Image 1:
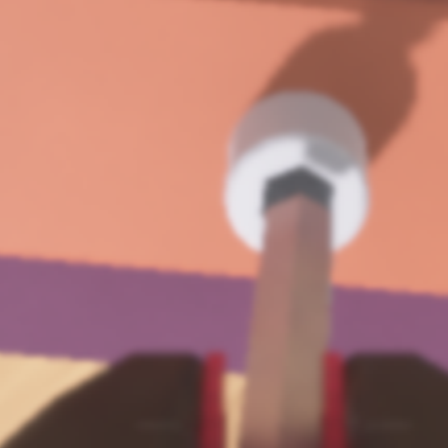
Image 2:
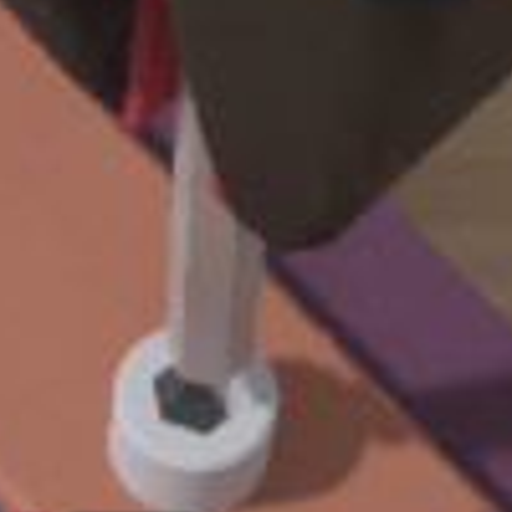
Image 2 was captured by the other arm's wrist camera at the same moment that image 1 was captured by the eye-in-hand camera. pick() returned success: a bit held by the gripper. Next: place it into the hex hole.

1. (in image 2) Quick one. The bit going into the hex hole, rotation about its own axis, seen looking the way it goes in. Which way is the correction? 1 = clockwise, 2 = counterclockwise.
1
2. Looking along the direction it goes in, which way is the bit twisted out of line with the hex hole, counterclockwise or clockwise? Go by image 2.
It's twisted 5.9° counterclockwise out of line.
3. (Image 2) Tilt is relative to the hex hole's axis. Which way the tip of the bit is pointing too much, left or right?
It points too much to the right.
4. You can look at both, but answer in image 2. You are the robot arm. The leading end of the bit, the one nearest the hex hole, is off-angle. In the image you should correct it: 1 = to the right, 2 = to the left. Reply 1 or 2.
2
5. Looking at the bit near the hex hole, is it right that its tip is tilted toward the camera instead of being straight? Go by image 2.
Yes
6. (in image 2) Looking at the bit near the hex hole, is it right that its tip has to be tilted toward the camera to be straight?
No
